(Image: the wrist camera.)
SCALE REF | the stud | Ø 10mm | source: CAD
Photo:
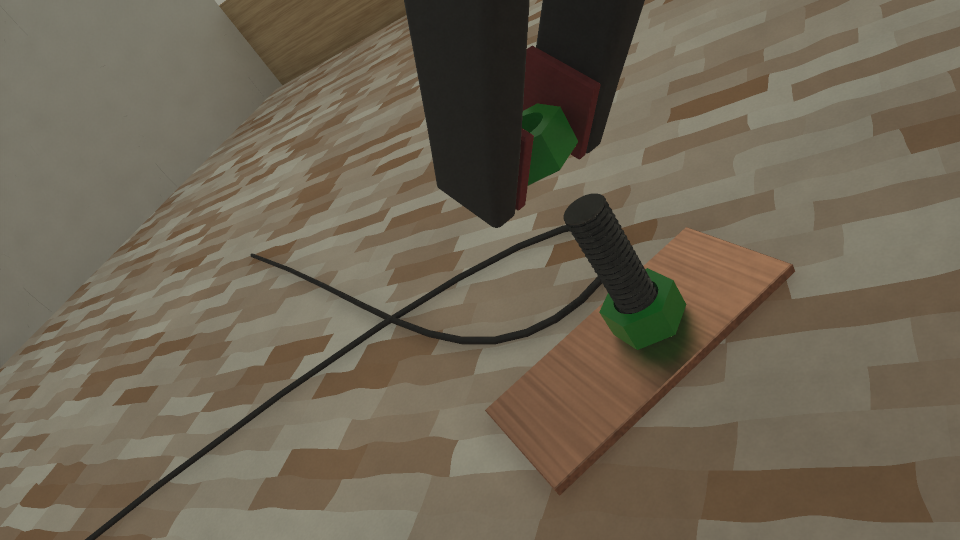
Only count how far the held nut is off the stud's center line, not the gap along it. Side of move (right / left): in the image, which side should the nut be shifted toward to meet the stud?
Right

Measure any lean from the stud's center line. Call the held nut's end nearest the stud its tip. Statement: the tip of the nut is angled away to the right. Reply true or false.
false

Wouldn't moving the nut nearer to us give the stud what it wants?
Yes

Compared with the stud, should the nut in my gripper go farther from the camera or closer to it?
It should go closer to the camera.
